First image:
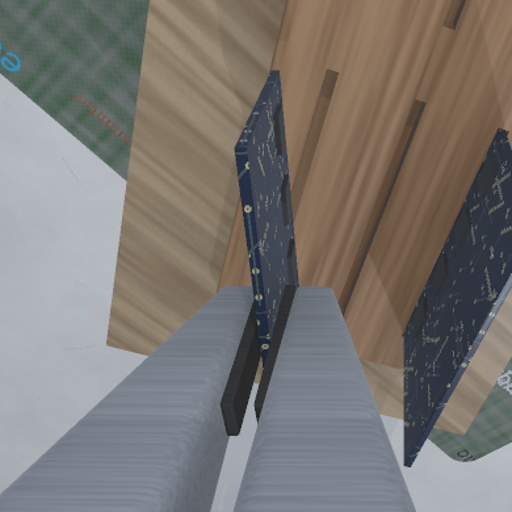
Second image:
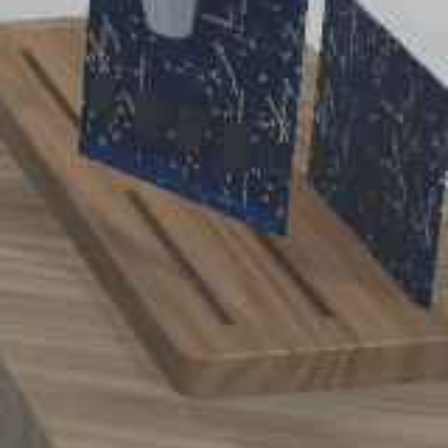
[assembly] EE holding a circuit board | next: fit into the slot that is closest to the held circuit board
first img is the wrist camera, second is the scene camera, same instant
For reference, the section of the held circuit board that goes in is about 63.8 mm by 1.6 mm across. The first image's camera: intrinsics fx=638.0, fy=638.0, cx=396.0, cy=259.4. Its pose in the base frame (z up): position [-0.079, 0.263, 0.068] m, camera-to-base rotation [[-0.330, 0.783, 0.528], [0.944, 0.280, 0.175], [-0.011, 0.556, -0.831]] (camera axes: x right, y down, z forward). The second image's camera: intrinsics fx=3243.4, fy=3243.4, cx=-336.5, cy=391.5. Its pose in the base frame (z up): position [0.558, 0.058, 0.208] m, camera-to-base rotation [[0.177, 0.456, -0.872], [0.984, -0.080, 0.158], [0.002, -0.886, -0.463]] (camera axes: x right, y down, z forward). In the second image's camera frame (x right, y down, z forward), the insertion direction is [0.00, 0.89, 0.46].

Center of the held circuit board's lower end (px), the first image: (289, 216)
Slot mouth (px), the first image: (295, 197)
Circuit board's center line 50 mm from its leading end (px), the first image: (265, 348)
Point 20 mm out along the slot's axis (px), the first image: (282, 241)
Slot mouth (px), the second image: (176, 254)
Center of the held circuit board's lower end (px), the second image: (177, 193)
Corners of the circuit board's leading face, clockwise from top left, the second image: (81, 155), (87, 154), (281, 235), (275, 236)
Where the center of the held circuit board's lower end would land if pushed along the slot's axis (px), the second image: (172, 250)
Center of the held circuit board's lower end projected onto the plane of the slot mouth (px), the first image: (297, 190)
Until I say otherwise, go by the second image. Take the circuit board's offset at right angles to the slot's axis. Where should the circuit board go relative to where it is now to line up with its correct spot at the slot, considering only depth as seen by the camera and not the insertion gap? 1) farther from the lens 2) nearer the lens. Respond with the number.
2
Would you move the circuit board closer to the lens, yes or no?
Yes
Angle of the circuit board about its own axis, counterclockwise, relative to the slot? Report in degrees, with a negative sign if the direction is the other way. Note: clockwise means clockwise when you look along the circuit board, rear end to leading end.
+20
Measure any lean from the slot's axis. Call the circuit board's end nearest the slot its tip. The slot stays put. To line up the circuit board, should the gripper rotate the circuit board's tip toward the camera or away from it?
Rotate the tip 8° away from the camera.
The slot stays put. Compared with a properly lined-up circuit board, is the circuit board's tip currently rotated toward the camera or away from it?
The tip is rotated 8° toward the camera.
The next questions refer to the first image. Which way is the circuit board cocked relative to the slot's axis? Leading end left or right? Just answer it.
Left
